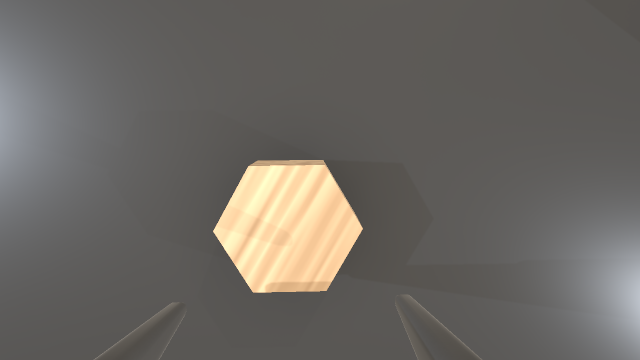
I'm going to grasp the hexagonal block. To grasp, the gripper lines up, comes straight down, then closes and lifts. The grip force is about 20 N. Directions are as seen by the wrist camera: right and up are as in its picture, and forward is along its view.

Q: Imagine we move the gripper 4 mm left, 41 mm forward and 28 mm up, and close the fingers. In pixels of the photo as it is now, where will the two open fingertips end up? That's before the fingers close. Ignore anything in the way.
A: (207, 225) and (372, 220)

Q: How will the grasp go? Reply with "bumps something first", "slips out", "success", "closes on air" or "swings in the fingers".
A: success
